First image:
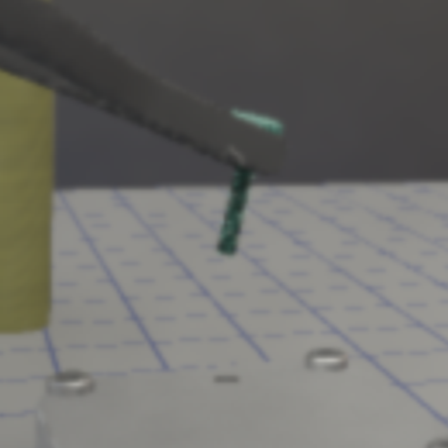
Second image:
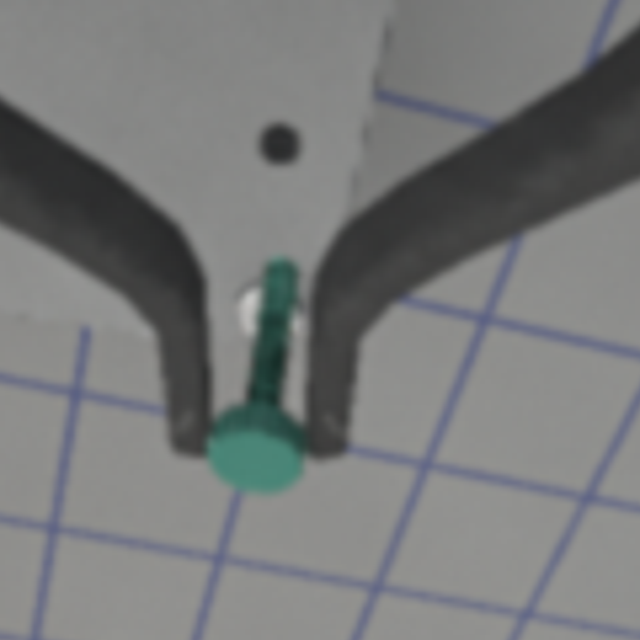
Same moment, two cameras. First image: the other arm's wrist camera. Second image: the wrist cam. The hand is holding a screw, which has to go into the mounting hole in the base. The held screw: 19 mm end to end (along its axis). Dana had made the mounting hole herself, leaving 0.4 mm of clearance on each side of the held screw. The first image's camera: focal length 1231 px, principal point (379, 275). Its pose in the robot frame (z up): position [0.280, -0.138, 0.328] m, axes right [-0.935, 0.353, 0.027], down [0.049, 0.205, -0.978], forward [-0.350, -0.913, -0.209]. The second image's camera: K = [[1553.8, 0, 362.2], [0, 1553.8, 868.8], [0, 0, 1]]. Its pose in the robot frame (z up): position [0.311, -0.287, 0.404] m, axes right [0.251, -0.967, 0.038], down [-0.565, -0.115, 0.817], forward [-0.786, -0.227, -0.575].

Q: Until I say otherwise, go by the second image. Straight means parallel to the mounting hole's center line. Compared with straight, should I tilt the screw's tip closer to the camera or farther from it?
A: Farther from the camera.
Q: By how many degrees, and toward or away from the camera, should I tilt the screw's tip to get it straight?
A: 11 degrees, away from the camera.
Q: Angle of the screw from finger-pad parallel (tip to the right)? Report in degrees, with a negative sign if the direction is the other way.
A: 6
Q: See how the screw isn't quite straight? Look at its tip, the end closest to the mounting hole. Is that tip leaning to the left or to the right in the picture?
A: Right
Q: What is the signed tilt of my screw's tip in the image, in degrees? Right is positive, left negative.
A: 6°
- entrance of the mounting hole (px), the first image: (226, 379)
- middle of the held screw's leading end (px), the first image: (225, 253)
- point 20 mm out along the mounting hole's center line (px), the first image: (226, 241)
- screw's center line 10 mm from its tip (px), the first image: (241, 184)
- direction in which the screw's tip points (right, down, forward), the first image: [-0.24, 0.95, 0.19]
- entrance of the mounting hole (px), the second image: (280, 145)
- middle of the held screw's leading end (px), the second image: (282, 270)
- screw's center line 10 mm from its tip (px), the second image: (268, 368)
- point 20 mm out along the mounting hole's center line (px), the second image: (281, 285)
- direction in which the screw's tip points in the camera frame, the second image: [0.08, -0.91, 0.41]
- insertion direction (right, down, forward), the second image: [-0.04, -0.82, 0.58]
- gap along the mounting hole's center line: 18.3 mm
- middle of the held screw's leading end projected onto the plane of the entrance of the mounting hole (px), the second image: (280, 143)
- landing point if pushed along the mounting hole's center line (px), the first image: (225, 379)
